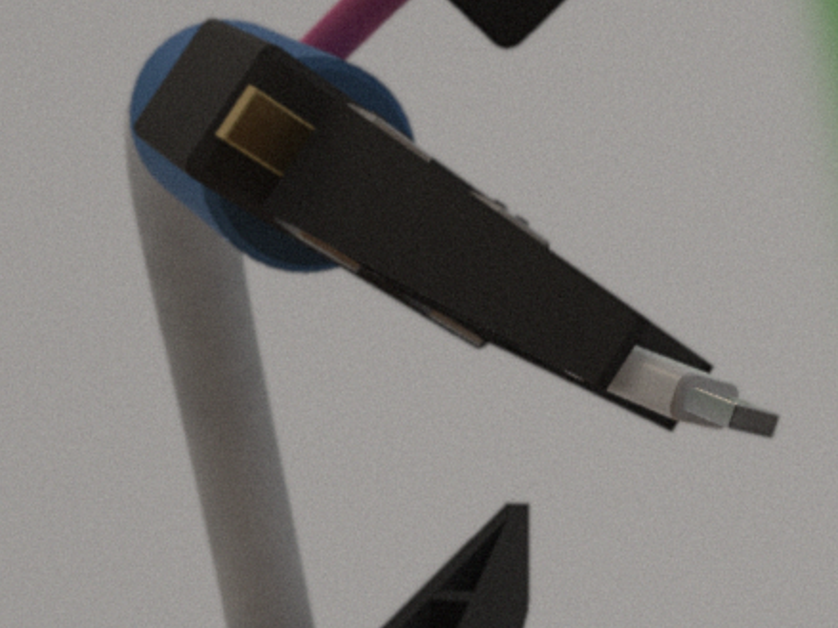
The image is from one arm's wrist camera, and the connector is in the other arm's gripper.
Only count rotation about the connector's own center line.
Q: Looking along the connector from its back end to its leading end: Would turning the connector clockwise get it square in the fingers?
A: No
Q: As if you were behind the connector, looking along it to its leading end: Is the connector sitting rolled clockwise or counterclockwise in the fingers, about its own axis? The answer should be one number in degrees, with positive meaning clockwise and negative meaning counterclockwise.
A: 13.9
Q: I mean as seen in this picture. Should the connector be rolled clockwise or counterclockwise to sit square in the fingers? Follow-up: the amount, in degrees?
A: Clockwise, 13.9 degrees
